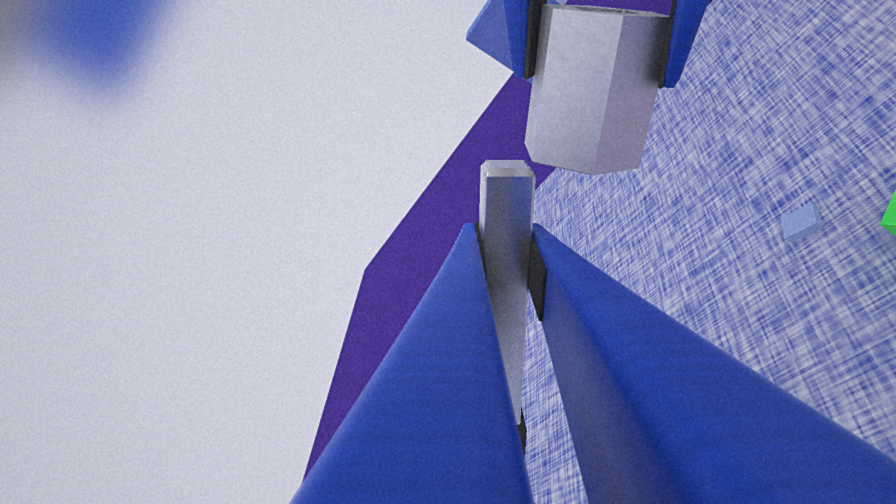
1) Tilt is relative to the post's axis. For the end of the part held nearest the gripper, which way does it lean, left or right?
right
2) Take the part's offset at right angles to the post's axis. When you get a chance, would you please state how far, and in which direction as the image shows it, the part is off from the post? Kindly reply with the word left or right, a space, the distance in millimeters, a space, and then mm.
right 13 mm
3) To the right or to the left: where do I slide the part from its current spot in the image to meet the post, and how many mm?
To the left, 13 mm
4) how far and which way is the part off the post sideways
13 mm right
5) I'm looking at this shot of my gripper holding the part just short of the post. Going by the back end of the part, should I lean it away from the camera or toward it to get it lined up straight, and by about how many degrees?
Away from the camera, 6°
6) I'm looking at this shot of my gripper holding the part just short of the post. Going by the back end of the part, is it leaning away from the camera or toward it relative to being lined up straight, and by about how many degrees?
Toward the camera, 6°
